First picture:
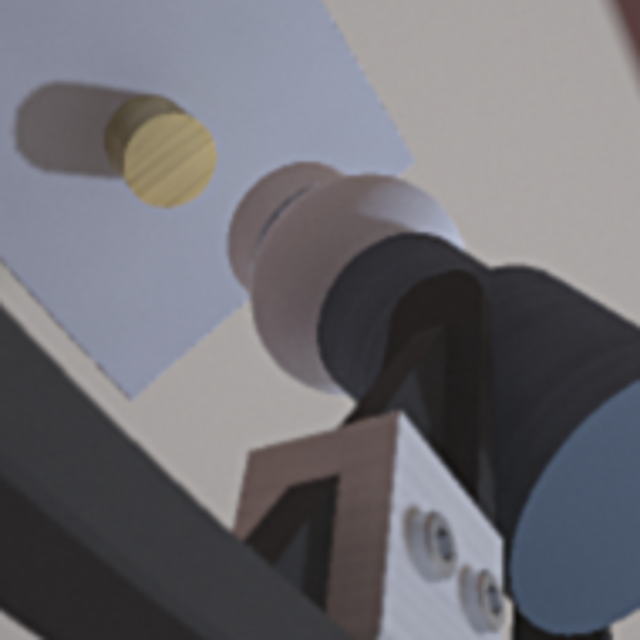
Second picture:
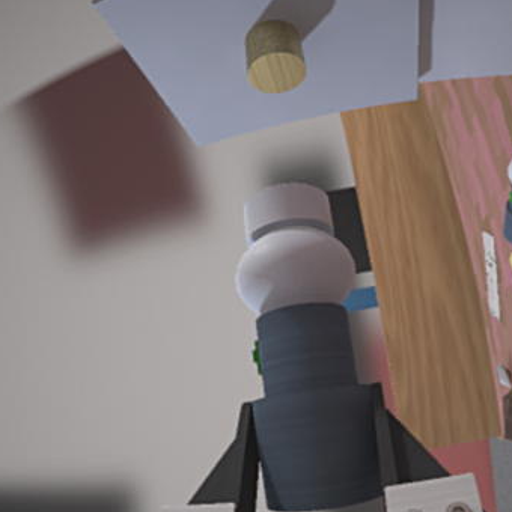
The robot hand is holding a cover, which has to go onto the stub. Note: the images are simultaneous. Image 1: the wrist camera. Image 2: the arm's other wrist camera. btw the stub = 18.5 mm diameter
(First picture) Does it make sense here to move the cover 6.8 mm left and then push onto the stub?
Yes. It's already straight, so go ahead.
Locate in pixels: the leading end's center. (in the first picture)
(298, 235)
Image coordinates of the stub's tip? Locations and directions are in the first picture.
(171, 161)
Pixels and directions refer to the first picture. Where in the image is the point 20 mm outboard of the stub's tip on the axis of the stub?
(203, 192)
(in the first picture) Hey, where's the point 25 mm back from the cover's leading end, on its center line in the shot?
(374, 297)
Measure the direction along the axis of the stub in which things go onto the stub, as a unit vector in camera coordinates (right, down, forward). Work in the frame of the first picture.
[-0.56, -0.36, 0.75]
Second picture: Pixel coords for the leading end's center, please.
(286, 205)
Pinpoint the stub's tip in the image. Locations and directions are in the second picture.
(277, 73)
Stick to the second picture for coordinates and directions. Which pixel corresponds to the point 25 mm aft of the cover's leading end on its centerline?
(297, 290)
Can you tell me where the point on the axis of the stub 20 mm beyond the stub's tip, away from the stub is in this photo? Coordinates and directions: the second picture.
(283, 119)
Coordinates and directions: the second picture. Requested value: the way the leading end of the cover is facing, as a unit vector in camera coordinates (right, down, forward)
[-0.14, -0.97, 0.18]
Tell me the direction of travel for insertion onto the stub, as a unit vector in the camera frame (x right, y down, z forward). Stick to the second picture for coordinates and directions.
[-0.13, -0.97, 0.19]
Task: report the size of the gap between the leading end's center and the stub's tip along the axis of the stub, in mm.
45.9
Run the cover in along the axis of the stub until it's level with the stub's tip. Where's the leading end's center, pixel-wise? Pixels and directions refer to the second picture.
(271, 88)
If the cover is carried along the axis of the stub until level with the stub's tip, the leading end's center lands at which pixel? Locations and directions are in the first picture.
(204, 155)
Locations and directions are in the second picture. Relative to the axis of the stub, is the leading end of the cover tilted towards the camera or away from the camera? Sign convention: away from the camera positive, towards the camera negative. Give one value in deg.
0
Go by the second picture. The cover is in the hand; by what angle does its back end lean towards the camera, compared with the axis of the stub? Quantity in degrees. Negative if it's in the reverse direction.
0
